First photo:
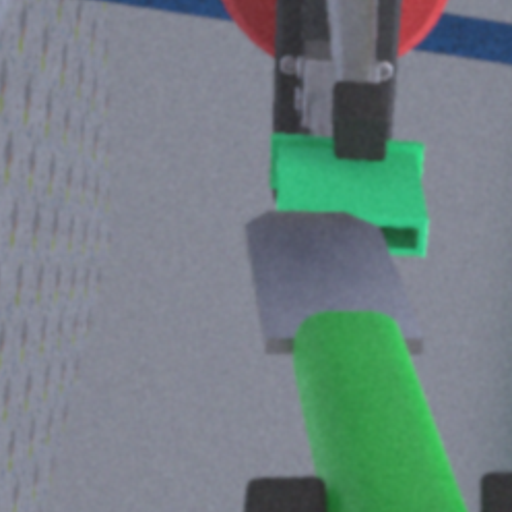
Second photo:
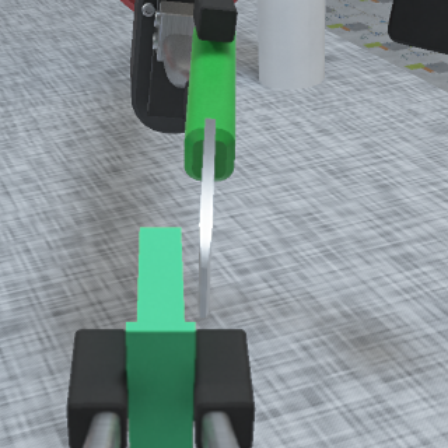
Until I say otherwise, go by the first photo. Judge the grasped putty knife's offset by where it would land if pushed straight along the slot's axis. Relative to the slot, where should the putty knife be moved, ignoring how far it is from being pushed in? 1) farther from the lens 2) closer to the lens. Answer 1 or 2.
1
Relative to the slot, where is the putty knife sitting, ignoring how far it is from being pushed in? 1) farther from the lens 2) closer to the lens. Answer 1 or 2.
2
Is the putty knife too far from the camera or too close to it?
Too close to the camera, by 9 mm.
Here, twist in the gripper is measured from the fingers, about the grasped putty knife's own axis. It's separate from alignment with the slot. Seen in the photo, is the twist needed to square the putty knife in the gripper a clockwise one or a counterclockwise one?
It's a counterclockwise twist.
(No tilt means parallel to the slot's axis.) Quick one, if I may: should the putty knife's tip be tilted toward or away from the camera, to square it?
Toward
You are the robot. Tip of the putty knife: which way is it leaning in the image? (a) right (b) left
b
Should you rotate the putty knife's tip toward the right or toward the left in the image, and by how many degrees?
Toward the right, 6°
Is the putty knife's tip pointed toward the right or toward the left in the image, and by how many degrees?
Toward the left, 6°
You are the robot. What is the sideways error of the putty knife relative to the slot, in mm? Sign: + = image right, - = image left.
-7 mm
